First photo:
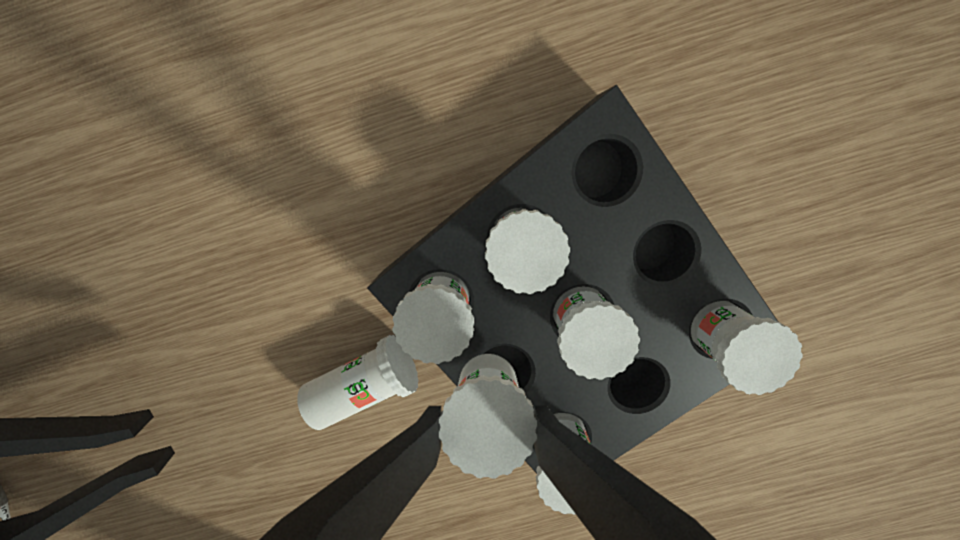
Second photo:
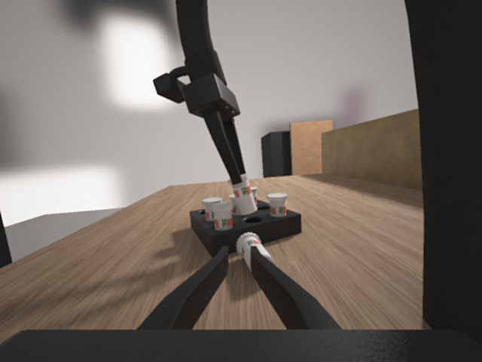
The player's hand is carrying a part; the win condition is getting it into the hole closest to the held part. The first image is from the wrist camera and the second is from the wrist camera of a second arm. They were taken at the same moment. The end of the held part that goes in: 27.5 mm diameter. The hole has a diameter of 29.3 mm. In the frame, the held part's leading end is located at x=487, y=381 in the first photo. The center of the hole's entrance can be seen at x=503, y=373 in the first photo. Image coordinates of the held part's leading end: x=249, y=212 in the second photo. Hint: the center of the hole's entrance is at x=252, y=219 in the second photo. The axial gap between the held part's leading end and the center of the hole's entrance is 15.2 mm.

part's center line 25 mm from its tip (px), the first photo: x=487, y=398
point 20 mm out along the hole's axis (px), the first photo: x=505, y=393
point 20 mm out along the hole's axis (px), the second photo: x=251, y=207
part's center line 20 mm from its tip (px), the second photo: x=245, y=200
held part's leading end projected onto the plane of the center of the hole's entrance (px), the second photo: x=249, y=221
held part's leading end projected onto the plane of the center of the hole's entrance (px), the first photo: x=487, y=367
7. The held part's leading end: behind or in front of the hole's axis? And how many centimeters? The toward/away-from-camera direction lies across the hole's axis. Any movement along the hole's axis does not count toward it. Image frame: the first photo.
0.4 cm in front
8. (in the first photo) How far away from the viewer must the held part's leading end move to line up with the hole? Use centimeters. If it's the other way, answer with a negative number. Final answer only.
0.4
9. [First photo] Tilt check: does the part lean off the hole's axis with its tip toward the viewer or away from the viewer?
away
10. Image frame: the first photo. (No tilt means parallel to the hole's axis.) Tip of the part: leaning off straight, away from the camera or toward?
Away
